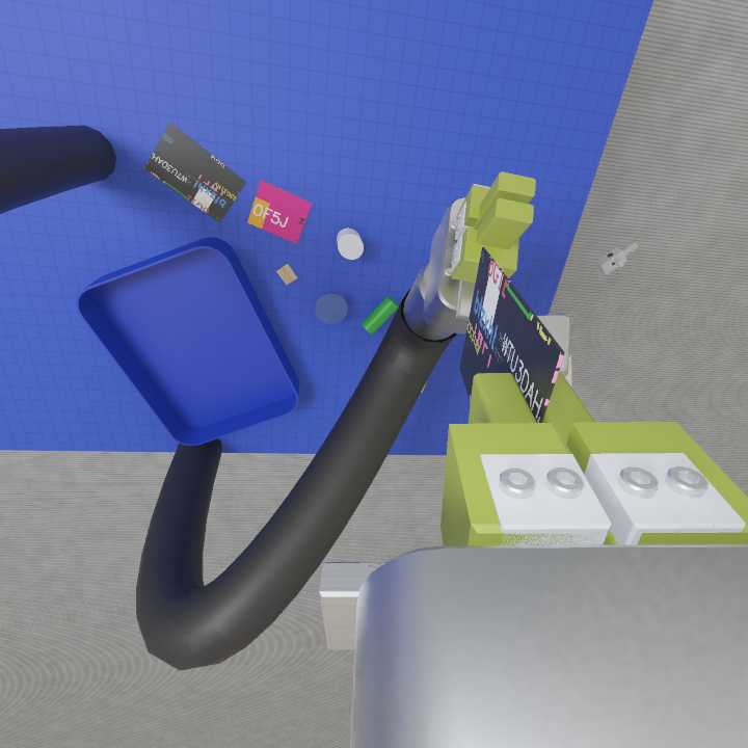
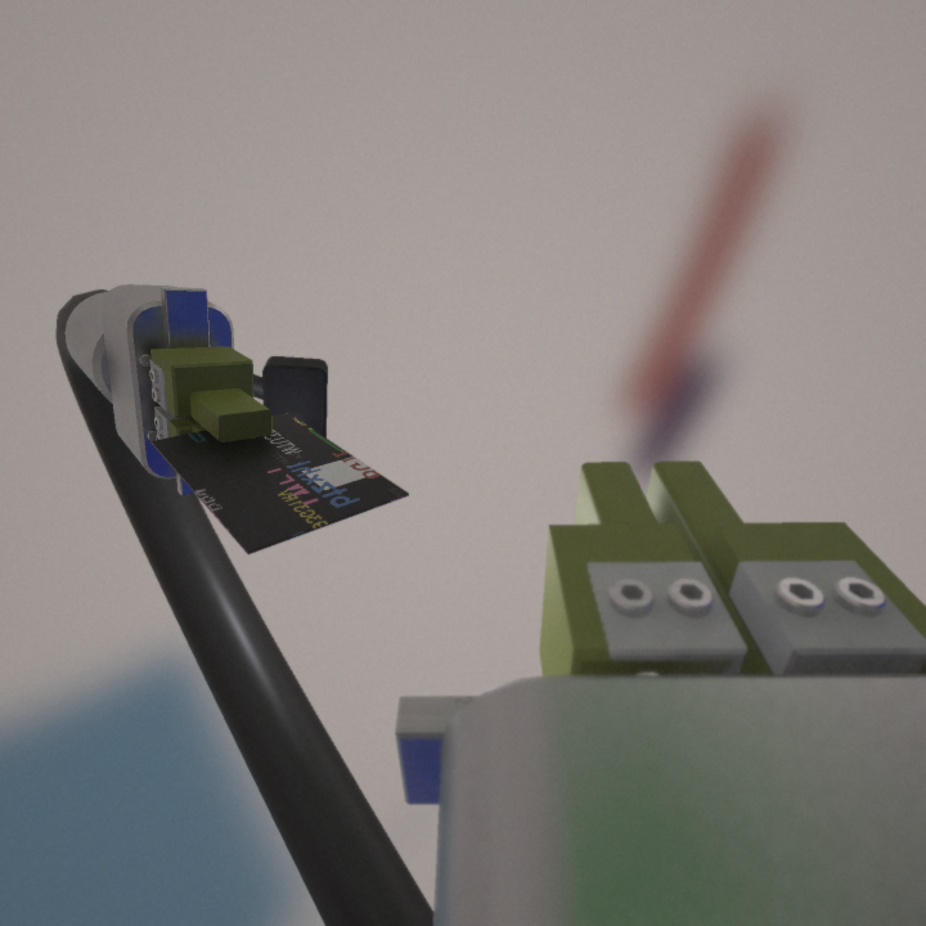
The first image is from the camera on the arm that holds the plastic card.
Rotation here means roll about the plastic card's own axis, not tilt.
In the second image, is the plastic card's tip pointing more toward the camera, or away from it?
Toward

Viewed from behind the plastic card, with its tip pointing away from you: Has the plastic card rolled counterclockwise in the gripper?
No
